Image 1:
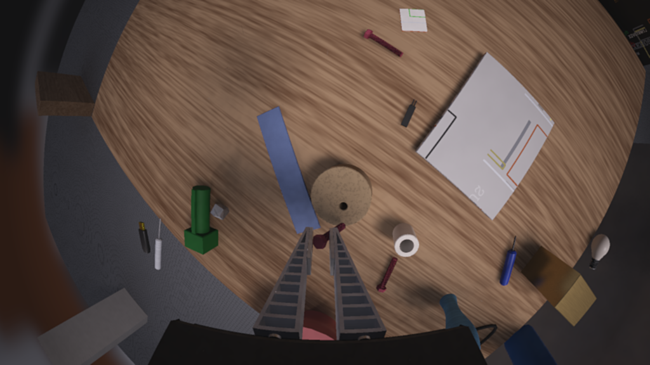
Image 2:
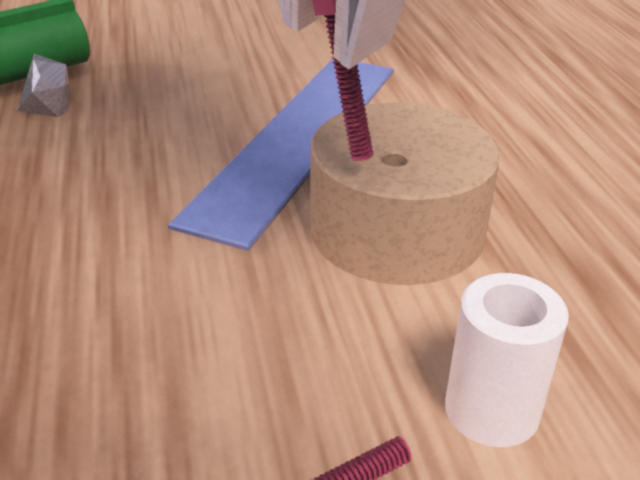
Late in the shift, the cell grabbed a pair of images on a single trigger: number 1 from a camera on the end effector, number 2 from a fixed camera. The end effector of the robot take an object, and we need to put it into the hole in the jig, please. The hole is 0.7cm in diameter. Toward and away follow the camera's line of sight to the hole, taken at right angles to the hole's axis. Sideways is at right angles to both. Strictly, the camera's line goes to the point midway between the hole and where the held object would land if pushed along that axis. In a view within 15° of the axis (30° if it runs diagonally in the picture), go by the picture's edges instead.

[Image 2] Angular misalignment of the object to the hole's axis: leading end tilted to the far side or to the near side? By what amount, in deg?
Near side, 10°

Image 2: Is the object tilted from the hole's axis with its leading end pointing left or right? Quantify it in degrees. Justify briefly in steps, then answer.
Leading end at (362, 156)
30 mm back along its center line: (340, 37)
If it were straight, that would be at (368, 42)
The difference has a component of 28.7 px left
At about 4.37 px/mm, that's 28.7 / 4.37 = 6.6 mm
Its back end leans asin(6.6 / 30) = 13° that way, so its leading end points right
=> Right, 13°

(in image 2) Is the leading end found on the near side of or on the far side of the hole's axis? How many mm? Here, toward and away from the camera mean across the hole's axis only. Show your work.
Image 2: leading end at (362, 156), hole at (394, 158)
Image 1: leading end at (342, 225), hole at (343, 206)
Let g be the gap along the axis, d the offset away from image 2's camera, and s the offset to the right in image 2
s ≈ -8.3 mm
In image 2 it looks -0.2 mm out along the axis: 0.86 g + 0.51 d + 0.01 s = -0.2
In image 1 it looks 7.9 mm across the axis (right is positive): -0.91 d + 0.41 s = 7.9
Solving: g = 7.2 mm, d = -12.4 mm
=> Near side, 12.4 mm

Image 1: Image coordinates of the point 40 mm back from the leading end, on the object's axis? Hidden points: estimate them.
(318, 242)

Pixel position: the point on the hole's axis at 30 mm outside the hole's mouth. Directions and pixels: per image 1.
(337, 216)

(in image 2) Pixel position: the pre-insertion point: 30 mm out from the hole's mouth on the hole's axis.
(403, 52)

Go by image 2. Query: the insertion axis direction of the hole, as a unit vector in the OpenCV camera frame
[-0.01, 0.80, 0.60]

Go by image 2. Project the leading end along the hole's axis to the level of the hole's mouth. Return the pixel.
(361, 181)

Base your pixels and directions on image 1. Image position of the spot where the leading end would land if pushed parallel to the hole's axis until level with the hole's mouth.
(343, 223)

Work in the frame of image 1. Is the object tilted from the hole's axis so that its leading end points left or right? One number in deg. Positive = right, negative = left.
14

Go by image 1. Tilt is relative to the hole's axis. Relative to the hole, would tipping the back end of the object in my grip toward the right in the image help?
Yes
